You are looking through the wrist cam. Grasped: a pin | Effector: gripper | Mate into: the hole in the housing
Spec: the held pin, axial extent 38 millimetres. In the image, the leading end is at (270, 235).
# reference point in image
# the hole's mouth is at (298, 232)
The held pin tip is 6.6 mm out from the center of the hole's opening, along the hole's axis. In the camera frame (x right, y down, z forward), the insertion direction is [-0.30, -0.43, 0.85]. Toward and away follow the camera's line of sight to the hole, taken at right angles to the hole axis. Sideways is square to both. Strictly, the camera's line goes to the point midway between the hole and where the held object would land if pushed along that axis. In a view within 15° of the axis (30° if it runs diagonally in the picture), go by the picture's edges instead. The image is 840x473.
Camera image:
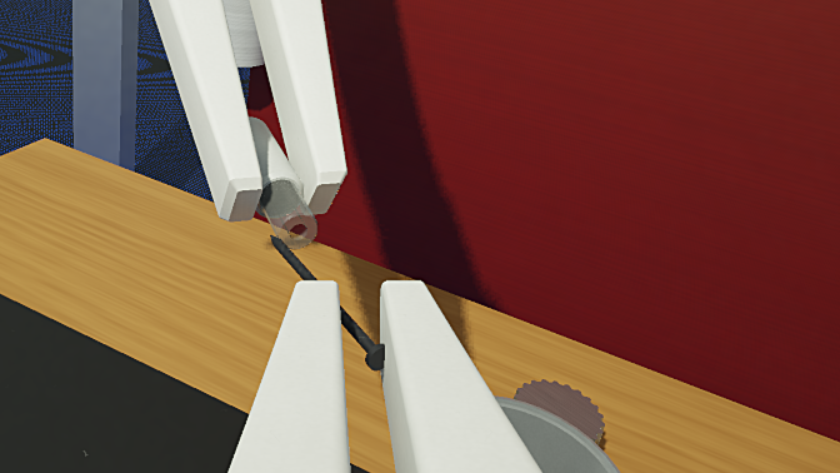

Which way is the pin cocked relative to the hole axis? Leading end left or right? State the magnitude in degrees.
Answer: Left, 10 degrees
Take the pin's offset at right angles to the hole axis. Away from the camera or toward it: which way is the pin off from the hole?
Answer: toward
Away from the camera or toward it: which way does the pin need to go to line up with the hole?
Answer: away
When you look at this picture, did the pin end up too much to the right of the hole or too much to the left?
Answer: left
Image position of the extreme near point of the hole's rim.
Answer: (294, 225)
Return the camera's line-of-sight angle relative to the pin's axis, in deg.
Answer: 40 degrees
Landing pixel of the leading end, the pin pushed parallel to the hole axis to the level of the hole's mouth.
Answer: (261, 217)
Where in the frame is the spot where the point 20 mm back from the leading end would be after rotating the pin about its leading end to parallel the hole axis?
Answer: (303, 300)
